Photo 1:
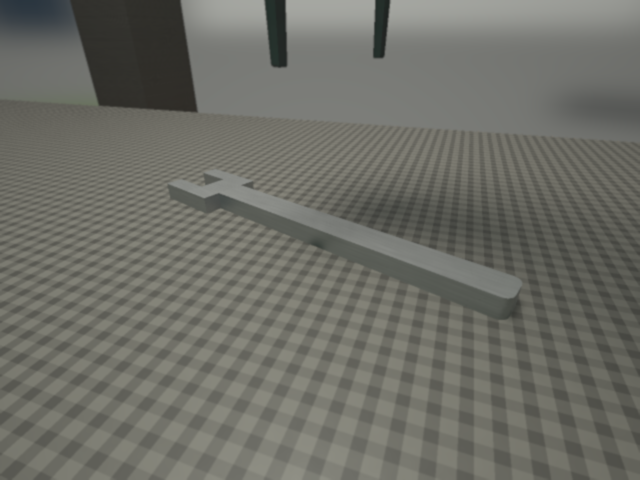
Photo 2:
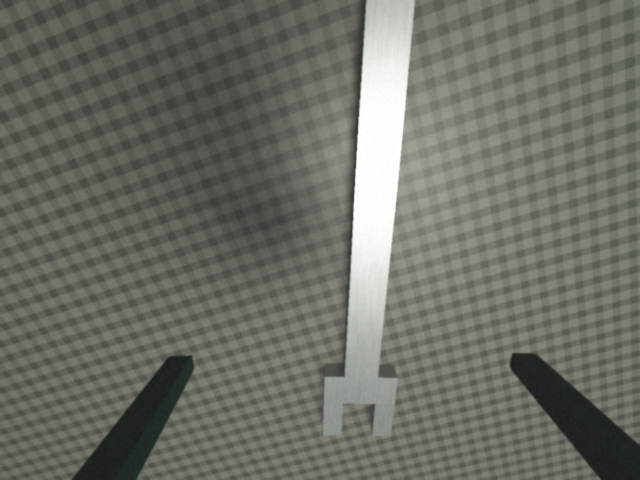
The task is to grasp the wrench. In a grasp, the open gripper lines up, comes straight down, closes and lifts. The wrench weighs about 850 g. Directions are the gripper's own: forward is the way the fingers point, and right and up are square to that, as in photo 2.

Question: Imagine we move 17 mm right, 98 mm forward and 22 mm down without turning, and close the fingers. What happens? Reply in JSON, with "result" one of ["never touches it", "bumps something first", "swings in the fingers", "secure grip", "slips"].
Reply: {"result": "never touches it"}
